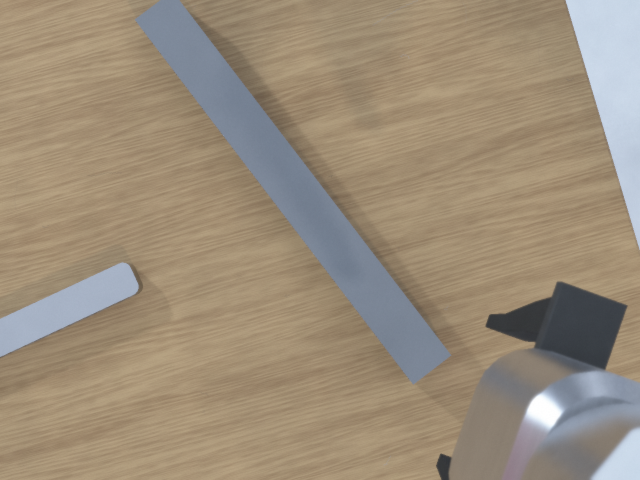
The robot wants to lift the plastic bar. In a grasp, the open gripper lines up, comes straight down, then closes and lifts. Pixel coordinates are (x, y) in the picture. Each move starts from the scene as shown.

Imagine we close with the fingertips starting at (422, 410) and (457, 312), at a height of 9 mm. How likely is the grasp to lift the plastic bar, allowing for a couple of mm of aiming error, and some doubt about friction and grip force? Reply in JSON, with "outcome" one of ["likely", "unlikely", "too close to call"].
{"outcome": "unlikely"}

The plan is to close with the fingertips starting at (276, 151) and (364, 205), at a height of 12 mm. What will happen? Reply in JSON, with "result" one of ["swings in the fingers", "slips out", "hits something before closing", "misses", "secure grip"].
{"result": "hits something before closing"}

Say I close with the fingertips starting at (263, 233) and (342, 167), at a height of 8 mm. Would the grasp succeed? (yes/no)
yes

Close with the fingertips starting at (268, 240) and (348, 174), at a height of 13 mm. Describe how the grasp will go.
It's held firmly, and lifts cleanly.

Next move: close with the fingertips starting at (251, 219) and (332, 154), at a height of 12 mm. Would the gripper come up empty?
No

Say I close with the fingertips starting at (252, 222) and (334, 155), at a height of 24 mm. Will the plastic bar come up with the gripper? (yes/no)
no
